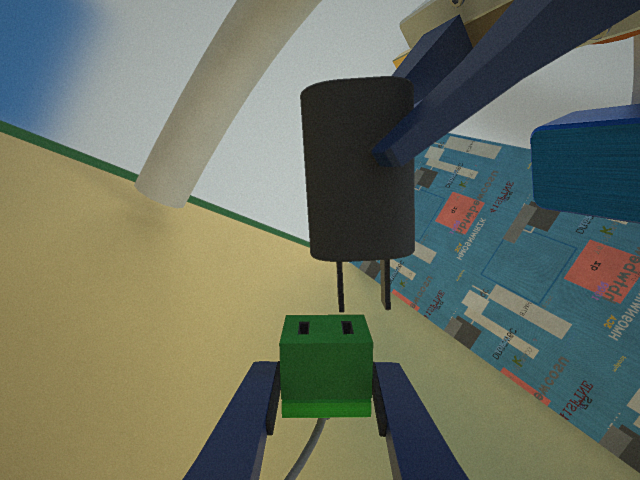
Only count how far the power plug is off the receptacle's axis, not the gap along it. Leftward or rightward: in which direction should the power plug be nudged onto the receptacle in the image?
Leftward

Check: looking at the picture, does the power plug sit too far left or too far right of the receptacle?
Too far right

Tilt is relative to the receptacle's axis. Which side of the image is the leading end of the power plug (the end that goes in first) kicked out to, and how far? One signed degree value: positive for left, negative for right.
-3°

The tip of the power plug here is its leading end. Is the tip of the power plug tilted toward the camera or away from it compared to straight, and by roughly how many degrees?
Toward the camera, 2°

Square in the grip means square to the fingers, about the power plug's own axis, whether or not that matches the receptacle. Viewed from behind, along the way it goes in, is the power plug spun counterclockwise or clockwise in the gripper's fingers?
clockwise

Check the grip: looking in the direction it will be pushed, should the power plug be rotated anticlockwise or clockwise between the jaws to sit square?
It should be rotated anticlockwise between the jaws.
